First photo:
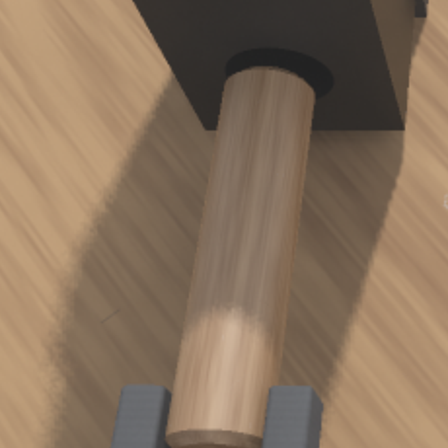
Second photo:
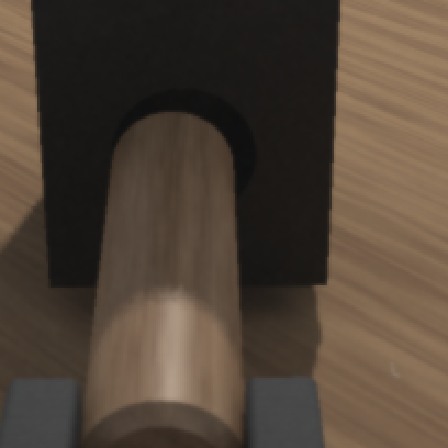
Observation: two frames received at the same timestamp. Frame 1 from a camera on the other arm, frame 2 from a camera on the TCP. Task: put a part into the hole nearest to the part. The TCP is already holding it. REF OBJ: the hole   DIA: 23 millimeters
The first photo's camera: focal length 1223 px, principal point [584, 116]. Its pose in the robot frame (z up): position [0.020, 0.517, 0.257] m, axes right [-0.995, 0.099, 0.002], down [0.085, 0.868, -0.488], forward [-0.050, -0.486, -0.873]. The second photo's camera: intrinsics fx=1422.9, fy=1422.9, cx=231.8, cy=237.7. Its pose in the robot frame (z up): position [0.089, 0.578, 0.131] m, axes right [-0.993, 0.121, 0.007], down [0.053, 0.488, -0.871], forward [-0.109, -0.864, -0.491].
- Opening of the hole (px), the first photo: [280, 76]
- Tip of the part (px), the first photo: [271, 84]
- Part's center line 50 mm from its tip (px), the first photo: [238, 305]
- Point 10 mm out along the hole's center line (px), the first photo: [274, 117]
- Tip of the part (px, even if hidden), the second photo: [172, 161]
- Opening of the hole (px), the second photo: [183, 155]
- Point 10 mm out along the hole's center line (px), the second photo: [183, 184]
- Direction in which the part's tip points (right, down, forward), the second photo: [-0.02, -0.49, 0.87]
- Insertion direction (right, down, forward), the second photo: [-0.02, -0.49, 0.87]
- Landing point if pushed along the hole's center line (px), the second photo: [173, 156]
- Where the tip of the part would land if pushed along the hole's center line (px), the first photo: [272, 76]
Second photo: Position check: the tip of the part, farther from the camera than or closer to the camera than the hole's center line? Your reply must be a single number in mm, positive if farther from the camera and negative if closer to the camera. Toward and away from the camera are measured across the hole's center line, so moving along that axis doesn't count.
0.2
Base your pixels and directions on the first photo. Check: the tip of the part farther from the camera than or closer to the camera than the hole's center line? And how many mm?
Farther, 0.6 mm
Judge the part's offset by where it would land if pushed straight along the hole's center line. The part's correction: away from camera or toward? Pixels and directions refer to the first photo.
Toward the camera.
